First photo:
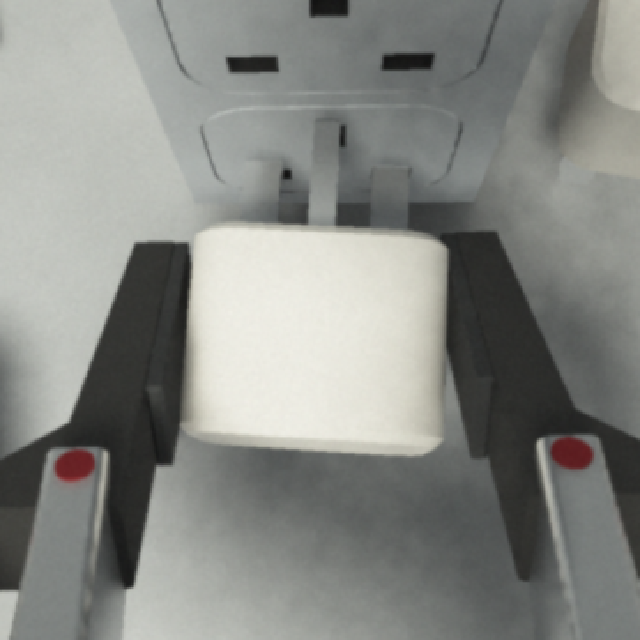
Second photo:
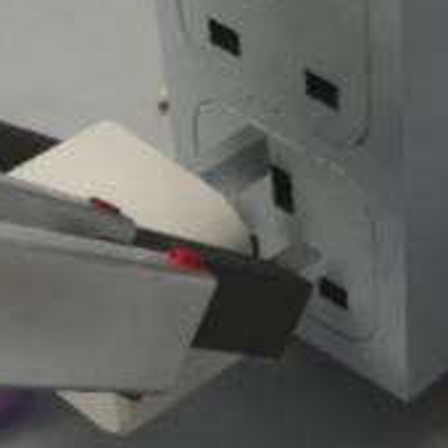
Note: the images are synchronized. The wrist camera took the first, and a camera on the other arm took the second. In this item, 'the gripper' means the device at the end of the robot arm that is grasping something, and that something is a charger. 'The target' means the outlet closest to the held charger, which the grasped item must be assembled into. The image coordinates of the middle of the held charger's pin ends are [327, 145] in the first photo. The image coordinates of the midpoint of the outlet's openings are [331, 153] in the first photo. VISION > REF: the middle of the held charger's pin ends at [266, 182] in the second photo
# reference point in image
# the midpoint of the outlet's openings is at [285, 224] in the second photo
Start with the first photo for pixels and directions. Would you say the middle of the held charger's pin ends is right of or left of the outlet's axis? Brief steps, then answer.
Tip at [327, 145], outlet at [331, 153]
Gap along the axis ≈ 3.0 mm
Pushed straight in, it lands at [327, 129]
Its miss has a component of 3.6 px left
Scale that way ≈ 5.87 px/mm
Offset = 3.6 / 5.87 = 0.6 mm
Final answer: Left
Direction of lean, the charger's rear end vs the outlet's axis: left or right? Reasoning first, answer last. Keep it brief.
Tip at [327, 145]
30 mm back along its center line: [317, 325]
If it were straight, that would be at [328, 324]
The difference has a component of 11.0 px left
At about 6.41 px/mm, that's 11.0 / 6.41 = 1.7 mm
Its rear end leans asin(1.7 / 30) = 3° that way, so its tip points right
Final answer: Left
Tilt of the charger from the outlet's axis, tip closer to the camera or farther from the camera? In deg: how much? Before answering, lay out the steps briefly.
Tip at [327, 145]
30 mm back along its center line: [317, 325]
If it were straight, that would be at [328, 324]
The difference has a component of 1.5 px farther from the camera
At about 1.39 px/mm, that's 1.5 / 1.39 = 1.1 mm
Its rear end leans asin(1.1 / 30) = 2° that way, so its tip points closer to the camera
Final answer: 2° closer
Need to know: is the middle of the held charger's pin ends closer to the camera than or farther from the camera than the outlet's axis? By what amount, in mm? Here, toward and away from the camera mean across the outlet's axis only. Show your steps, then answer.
The first photo: tip at [327, 145], outlet at [331, 153]
The second photo: tip at [266, 182], outlet at [285, 224]
Let g be the gap along the axis, d the offset away from the first photo's camera, and s the offset to the right in the first photo
s ≈ -0.6 mm
In the first photo it looks -1.3 mm out along the axis: 0.92 g + 0.39 d = -1.3
In the second photo it looks -7.5 mm across the axis (down is positive): 0.68 d + 0.74 s = -7.5
Solving: g = 3.0 mm, d = -10.4 mm
Final answer: 10.4 mm closer
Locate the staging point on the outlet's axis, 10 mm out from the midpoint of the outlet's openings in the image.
[331, 207]
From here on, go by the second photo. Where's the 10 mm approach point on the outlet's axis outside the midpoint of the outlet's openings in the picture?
[244, 251]
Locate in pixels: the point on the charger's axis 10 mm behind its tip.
[222, 210]
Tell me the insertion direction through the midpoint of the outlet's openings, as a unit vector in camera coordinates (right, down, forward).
[0.62, -0.57, 0.55]
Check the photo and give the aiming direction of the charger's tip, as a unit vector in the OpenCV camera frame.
[0.66, -0.56, 0.50]
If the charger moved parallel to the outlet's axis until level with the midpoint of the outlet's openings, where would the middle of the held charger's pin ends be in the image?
[278, 175]
